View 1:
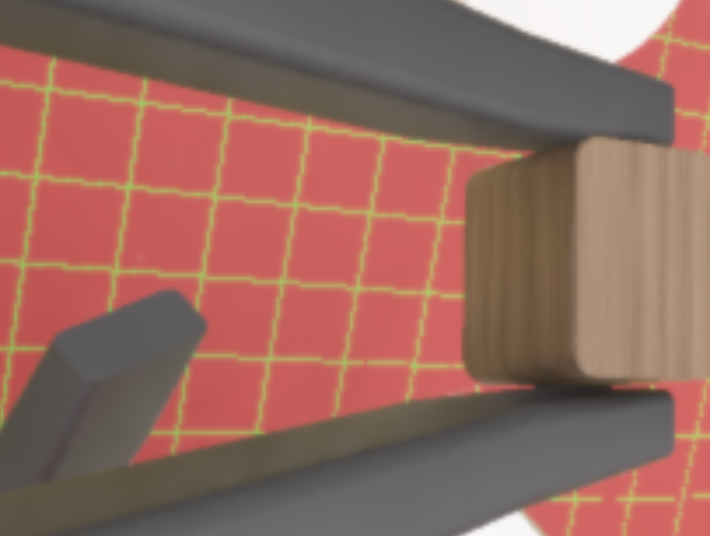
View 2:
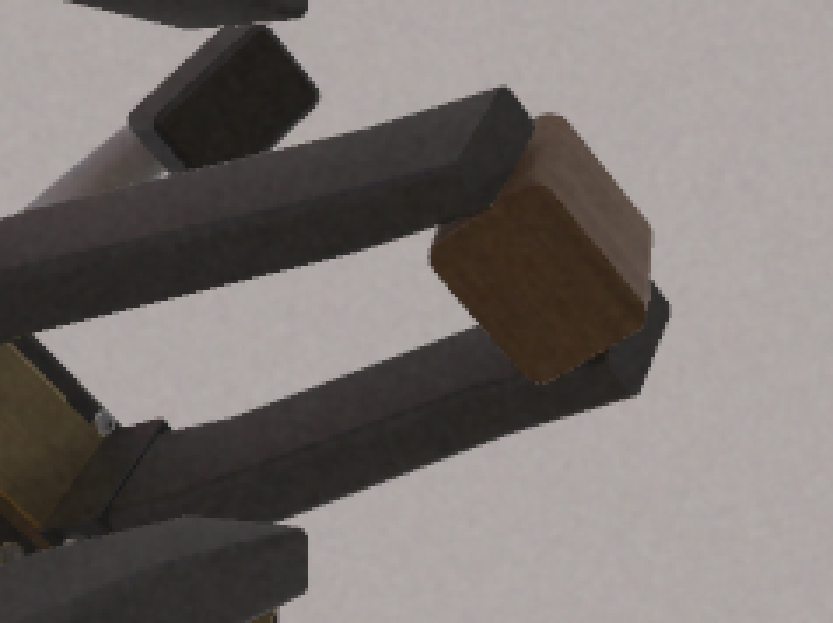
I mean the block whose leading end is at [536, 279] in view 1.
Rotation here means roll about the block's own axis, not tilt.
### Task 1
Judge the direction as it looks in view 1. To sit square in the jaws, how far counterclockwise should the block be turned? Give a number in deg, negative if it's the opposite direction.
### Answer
+4
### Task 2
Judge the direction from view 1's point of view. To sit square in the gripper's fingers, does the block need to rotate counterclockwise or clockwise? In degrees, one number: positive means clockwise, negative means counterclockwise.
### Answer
-4
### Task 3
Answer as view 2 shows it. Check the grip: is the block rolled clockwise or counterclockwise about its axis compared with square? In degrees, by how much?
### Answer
4° counterclockwise
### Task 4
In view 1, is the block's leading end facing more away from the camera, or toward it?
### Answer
Away
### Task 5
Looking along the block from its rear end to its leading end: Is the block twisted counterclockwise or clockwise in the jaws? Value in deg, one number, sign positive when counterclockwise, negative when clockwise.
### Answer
-4
